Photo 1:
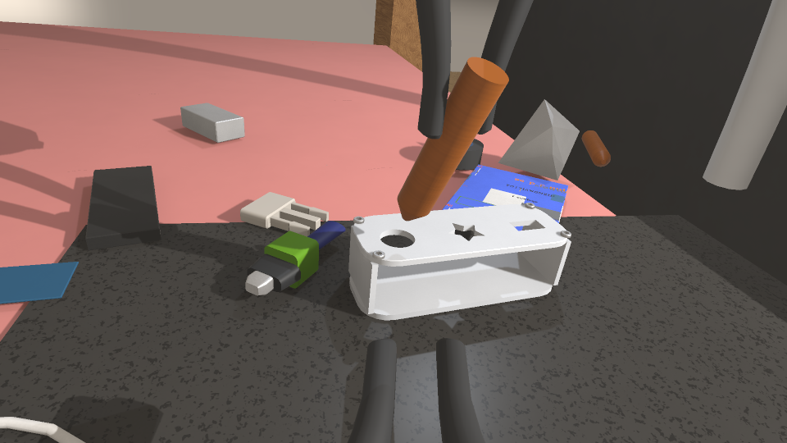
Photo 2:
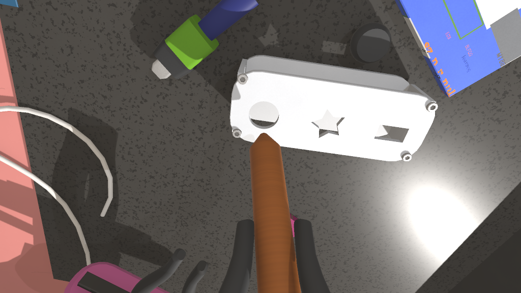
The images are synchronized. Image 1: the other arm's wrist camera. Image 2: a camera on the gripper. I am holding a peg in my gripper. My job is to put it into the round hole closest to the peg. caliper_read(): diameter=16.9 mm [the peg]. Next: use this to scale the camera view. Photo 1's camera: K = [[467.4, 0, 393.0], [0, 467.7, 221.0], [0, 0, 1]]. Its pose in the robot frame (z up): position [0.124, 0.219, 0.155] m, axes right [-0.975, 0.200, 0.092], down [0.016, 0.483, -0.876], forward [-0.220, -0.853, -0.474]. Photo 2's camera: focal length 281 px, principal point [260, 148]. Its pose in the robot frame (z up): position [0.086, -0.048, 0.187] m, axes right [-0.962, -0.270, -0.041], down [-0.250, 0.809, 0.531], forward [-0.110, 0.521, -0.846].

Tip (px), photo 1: [406, 217]
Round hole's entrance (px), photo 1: [397, 238]
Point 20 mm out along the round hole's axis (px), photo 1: [401, 202]
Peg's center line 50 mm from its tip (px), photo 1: [450, 137]
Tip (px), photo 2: [263, 135]
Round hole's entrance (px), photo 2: [263, 115]
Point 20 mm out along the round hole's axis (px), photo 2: [262, 131]
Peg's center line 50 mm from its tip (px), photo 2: [272, 220]
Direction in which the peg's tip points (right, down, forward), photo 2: [-0.07, -0.81, 0.59]
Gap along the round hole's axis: 14 mm
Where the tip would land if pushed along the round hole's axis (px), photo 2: [264, 123]
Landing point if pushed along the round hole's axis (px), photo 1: [403, 243]

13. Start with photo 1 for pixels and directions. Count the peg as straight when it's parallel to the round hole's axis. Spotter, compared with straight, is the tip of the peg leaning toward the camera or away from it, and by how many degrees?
Away from the camera, 16°

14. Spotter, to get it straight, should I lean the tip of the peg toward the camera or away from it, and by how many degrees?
Toward the camera, 16°

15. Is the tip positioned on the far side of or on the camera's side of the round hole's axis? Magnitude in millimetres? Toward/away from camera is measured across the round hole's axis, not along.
Camera's side, 4 mm

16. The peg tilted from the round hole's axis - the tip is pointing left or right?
Left

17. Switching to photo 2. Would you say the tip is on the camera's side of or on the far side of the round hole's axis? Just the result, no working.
Far side

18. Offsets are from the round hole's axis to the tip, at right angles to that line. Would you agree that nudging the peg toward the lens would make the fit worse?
No

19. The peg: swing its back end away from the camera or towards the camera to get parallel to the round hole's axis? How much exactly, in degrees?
Towards, 21°
